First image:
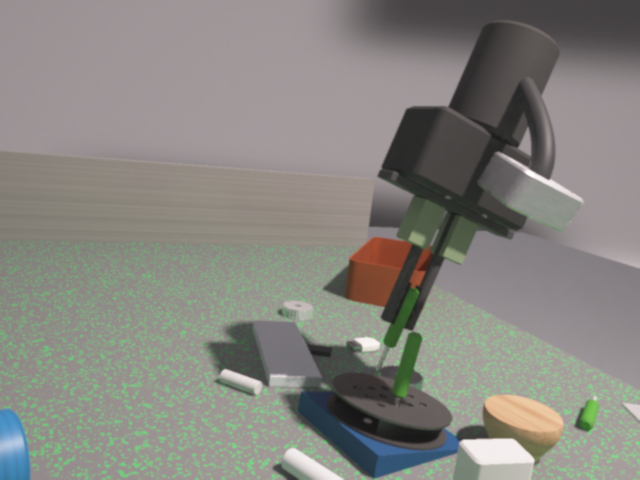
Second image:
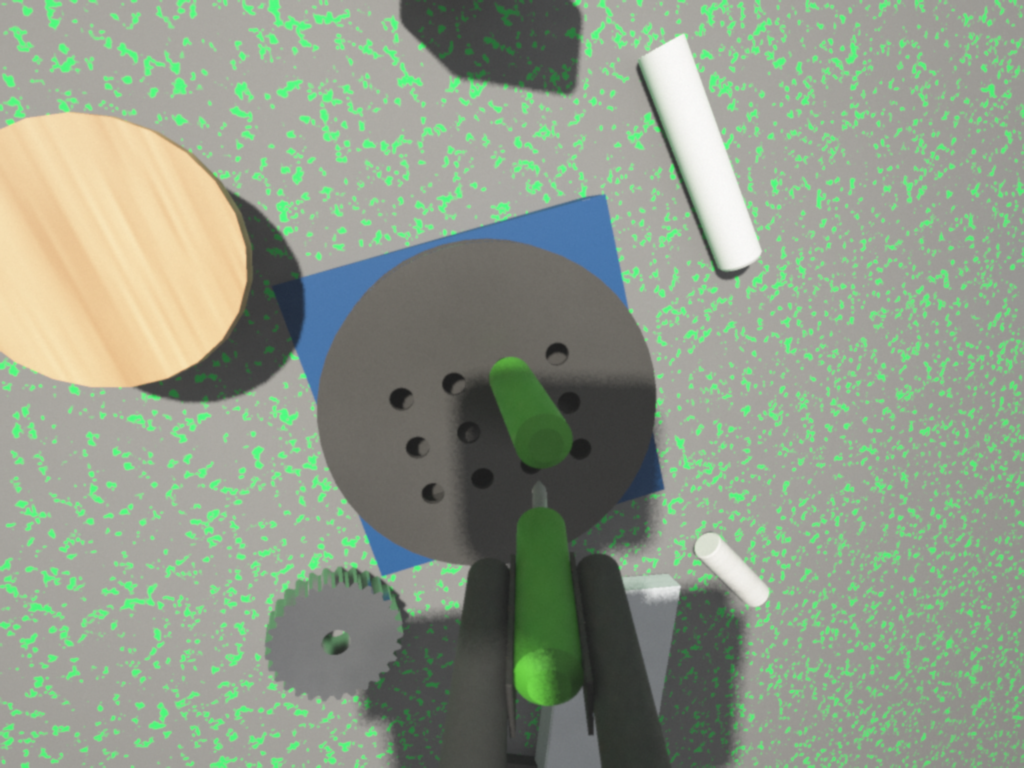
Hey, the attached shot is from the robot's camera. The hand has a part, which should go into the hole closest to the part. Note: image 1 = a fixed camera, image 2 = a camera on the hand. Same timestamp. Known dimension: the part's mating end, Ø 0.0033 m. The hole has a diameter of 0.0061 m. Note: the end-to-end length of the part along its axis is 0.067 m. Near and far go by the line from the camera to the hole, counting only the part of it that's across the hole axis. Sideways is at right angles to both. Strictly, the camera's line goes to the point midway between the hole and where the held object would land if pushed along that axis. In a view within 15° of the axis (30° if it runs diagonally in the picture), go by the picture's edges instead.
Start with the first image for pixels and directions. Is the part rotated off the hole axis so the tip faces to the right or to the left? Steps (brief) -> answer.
Tip at (376, 372)
50 mm back along its center line: (404, 309)
If it were straight, that would be at (395, 307)
The difference has a component of 9.4 px to the right
At about 1.41 px/mm, that's 9.4 / 1.41 = 6.7 mm
Its back end leans asin(6.7 / 50) = 8° that way, so its tip points to the left
So: left

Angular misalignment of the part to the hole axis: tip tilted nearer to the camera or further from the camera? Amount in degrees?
nearer, 5°

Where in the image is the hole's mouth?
(371, 388)

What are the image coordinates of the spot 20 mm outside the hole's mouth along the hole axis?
(378, 362)

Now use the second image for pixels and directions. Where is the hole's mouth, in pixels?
(531, 463)

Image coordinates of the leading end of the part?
(538, 481)

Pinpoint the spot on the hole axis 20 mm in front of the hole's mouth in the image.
(546, 497)

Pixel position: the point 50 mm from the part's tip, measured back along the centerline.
(545, 611)

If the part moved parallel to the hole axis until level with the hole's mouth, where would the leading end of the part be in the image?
(530, 461)

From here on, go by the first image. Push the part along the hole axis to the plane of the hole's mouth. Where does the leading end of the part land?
(372, 388)
